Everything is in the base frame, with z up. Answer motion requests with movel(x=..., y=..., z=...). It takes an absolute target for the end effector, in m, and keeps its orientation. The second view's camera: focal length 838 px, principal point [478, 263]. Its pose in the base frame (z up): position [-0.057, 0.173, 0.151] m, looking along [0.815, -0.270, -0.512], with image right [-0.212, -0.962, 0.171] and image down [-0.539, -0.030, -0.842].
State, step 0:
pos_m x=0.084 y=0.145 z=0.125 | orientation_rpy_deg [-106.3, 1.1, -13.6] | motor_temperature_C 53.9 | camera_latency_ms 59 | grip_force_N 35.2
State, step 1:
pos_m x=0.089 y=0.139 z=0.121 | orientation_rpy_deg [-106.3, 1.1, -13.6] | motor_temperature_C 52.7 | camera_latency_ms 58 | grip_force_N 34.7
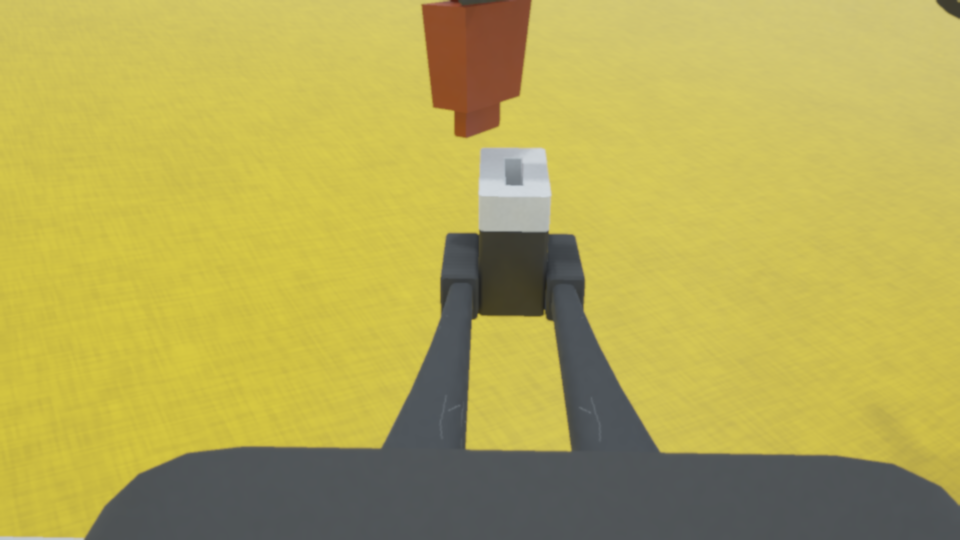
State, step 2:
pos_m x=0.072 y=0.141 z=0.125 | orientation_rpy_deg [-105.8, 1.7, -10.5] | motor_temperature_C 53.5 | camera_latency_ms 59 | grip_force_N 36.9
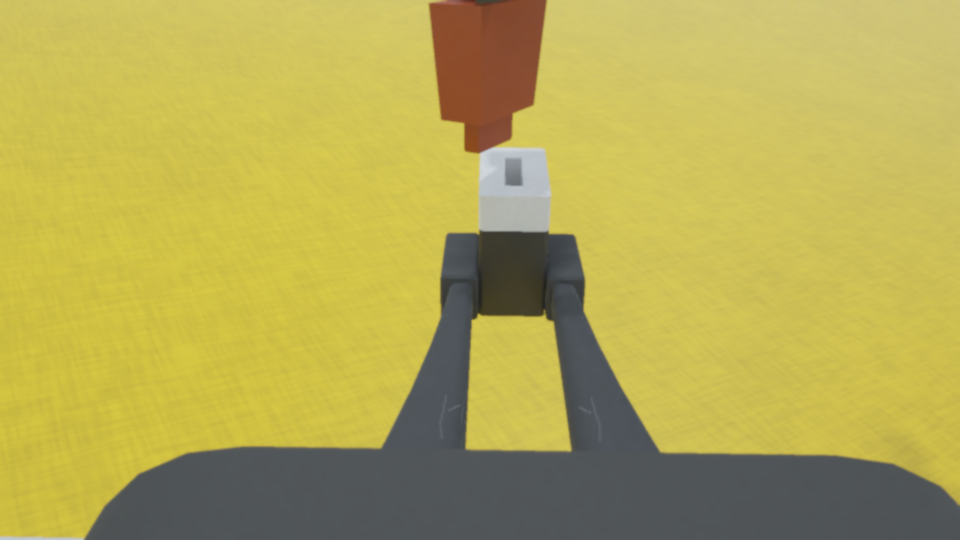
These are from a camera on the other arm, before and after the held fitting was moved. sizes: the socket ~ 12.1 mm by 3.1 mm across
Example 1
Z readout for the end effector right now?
0.125 m
